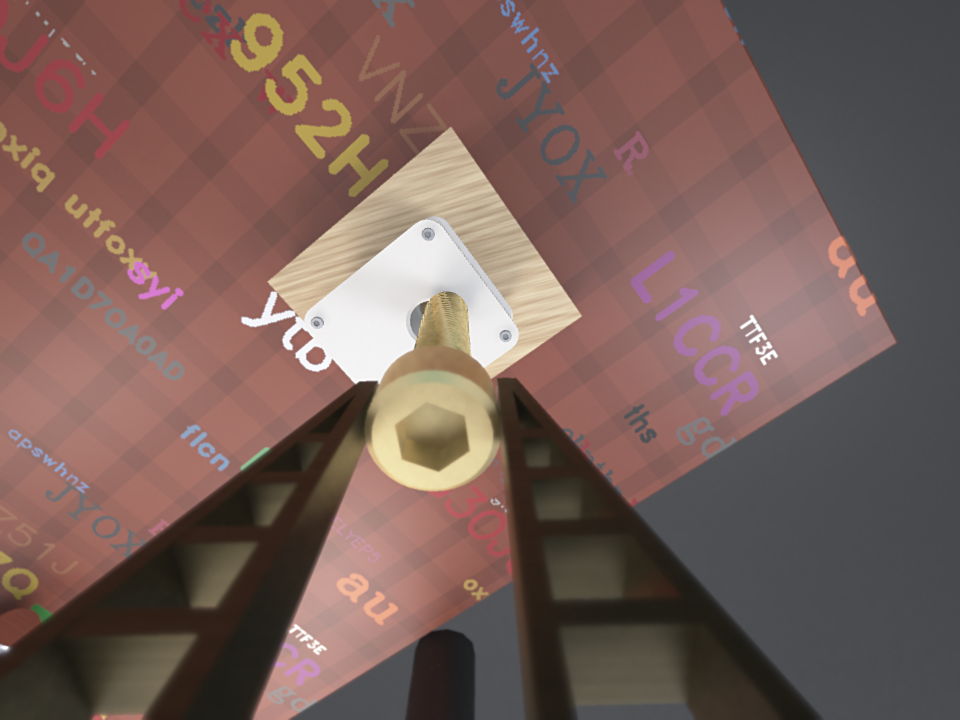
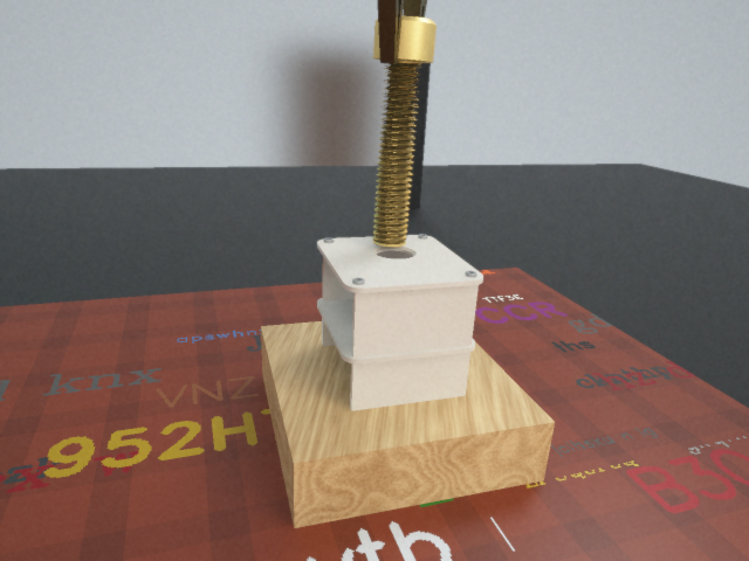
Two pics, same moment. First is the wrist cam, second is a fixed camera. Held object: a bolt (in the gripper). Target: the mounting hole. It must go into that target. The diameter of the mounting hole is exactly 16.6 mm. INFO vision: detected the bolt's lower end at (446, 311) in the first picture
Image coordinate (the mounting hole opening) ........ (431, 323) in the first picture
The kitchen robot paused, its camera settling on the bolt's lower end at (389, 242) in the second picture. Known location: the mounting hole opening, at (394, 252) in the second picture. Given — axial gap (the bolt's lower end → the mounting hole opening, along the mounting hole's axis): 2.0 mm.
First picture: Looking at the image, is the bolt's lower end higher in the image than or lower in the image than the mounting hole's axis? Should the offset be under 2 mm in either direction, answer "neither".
higher
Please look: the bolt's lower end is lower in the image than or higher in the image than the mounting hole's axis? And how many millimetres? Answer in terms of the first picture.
higher, 5 mm
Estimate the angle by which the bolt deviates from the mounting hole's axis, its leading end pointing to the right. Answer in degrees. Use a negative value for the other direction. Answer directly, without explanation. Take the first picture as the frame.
-2
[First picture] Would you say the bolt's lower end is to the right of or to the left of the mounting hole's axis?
right
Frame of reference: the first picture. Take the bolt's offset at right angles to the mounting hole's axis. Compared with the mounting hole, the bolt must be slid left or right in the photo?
Left
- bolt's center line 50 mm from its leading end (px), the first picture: (441, 357)
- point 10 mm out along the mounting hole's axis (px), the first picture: (428, 330)
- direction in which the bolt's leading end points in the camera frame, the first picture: [-0.04, -0.34, 0.94]
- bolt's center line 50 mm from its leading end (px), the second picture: (397, 129)
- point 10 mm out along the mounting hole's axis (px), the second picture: (396, 230)
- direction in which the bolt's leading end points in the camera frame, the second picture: [-0.07, 0.94, 0.33]
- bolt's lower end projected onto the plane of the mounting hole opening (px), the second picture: (389, 246)
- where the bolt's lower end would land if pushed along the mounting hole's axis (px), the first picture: (447, 310)
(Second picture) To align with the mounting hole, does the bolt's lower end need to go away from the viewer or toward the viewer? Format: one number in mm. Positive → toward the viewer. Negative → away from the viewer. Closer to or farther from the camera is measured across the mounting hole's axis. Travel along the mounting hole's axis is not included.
7
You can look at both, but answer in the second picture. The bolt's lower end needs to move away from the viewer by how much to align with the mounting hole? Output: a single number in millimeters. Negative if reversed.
-7
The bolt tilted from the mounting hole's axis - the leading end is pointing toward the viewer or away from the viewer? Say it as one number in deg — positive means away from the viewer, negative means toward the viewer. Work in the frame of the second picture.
-2
